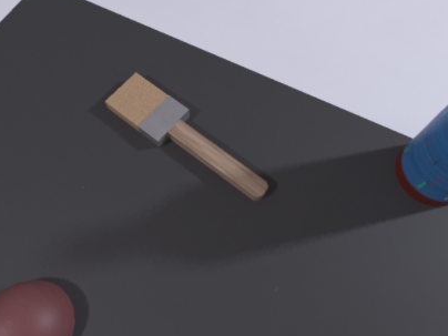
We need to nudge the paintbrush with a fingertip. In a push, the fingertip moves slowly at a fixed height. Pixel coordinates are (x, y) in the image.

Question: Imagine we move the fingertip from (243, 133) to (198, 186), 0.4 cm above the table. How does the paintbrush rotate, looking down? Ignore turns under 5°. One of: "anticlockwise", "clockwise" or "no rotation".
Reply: clockwise
